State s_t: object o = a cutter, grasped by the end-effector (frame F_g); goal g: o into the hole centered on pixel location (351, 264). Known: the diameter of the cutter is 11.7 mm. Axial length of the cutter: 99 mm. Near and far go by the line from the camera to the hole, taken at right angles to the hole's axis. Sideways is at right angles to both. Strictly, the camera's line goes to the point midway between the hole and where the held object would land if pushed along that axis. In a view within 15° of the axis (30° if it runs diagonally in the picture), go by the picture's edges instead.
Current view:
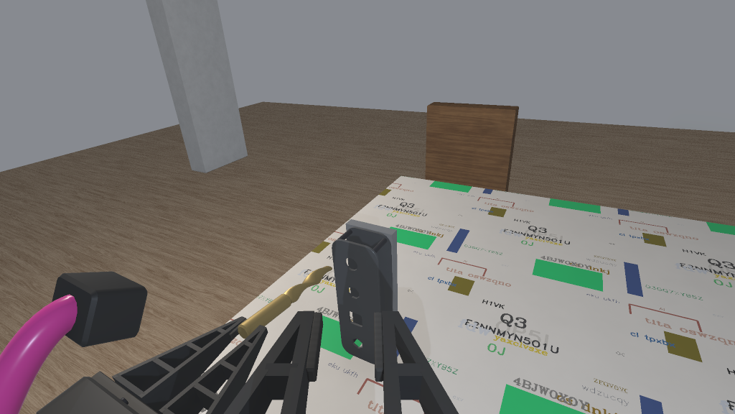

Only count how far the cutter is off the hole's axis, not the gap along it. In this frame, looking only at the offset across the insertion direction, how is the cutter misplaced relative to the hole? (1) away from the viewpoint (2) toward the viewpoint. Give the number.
1

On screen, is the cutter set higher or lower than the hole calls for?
higher

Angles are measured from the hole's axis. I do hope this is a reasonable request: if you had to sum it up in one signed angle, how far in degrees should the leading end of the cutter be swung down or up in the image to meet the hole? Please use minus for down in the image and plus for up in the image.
+4°

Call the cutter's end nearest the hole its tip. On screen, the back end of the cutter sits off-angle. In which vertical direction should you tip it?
Down

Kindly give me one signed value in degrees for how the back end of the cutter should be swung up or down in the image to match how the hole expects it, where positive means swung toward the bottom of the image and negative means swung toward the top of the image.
+4°

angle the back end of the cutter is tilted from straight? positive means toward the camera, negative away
+4°

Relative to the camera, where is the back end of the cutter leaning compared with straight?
Toward the camera
